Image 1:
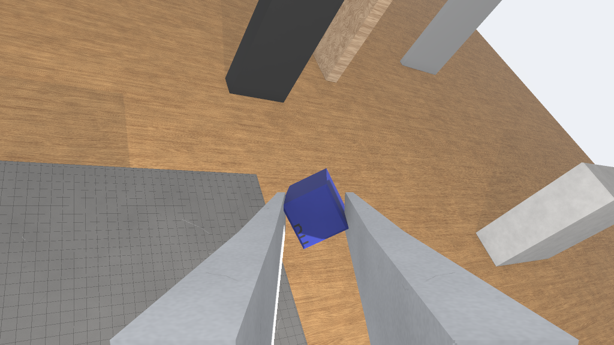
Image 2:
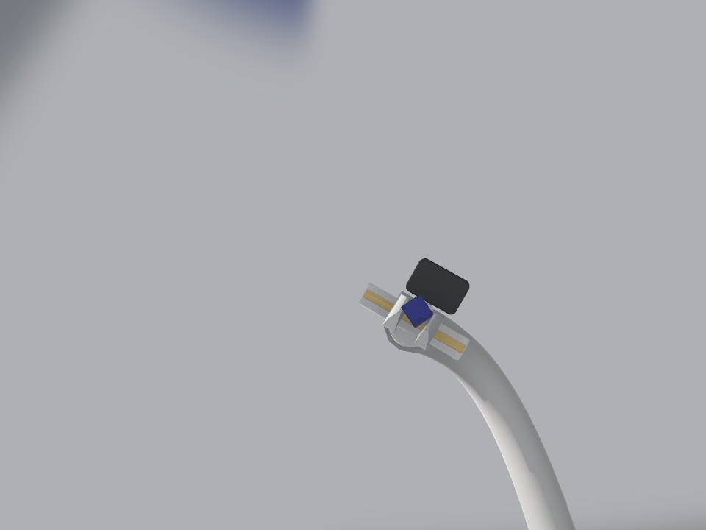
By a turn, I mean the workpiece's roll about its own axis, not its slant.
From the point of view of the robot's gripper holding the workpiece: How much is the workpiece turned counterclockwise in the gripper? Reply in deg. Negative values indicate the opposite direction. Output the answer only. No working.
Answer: 27

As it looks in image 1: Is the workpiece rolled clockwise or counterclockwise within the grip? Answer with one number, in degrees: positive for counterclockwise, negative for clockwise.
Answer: 27

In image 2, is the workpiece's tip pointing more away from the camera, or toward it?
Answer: Toward

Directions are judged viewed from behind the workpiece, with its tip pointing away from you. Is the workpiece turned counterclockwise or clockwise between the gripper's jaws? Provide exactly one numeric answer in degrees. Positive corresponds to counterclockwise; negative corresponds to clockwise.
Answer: 27

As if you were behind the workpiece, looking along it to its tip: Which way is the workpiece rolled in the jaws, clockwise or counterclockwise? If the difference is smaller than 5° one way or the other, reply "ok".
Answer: Counterclockwise
